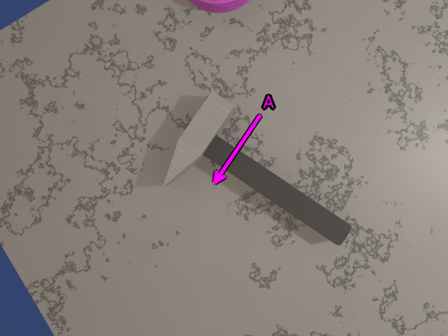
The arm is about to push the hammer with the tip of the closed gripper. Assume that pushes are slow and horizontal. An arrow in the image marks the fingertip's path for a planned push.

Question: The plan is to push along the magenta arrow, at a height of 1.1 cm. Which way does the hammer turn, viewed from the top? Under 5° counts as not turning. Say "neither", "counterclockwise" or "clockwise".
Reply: clockwise
